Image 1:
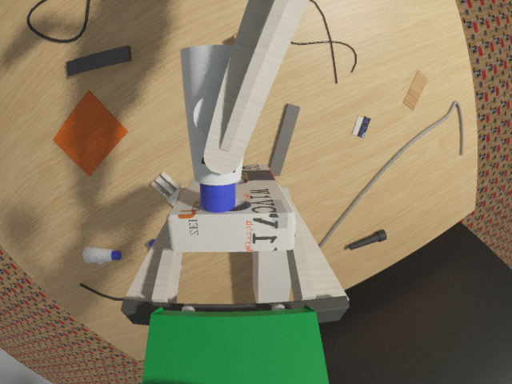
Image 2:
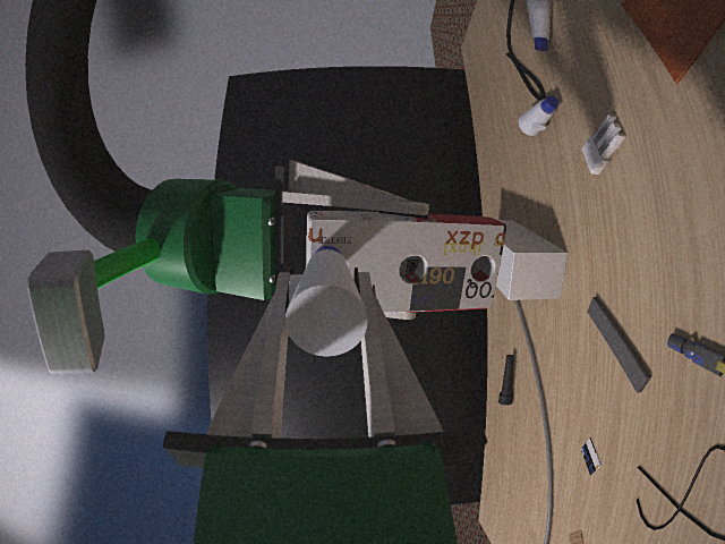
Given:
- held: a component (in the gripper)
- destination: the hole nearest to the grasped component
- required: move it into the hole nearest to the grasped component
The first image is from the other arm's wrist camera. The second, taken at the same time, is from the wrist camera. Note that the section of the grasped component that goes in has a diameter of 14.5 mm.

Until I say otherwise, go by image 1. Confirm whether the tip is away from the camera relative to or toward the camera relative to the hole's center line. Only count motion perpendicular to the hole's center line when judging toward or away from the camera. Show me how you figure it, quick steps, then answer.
Image 1: tip at (218, 205), hole at (232, 204)
Image 2: tip at (327, 259), hole at (333, 270)
Let g be the gap along the axis, d the offset away from image 1's camera, and s the offset to the right in image 1
s ≈ -6.2 mm
In image 1 it looks 0.0 mm out along the axis: 0.95 g + 0.32 d + 0.01 s = 0.0
In image 2 it looks -0.7 mm across the axis (right is positive): 0.96 d - 0.29 s = -0.7
Solving: g = 0.9 mm, d = -2.6 mm
Answer: Toward
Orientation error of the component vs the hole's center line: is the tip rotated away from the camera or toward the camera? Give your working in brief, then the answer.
If it were straight, the component would be seen about 71° from end-on
It's seen about 64° from end-on
Its tail end leans 71 - 64 = 7° toward the camera, so its tip points away from the camera
Answer: Away
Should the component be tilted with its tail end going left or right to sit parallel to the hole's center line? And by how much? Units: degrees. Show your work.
Tip at (218, 205)
50 mm back along its center line: (217, 80)
If it were straight, that would be at (215, 81)
The difference has a component of 3.3 px right
At about 2.65 px/mm, that's 3.3 / 2.65 = 1.2 mm
Its tail end leans asin(1.2 / 50) = 1° that way, so its tip points left
Answer: 1° left
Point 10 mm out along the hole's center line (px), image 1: (232, 182)
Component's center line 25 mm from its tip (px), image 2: (327, 279)
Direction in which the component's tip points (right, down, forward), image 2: [-0.08, -0.38, 0.92]
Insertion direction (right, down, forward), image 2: [-0.20, -0.35, 0.92]
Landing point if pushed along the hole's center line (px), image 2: (327, 258)
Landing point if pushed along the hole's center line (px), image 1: (218, 207)
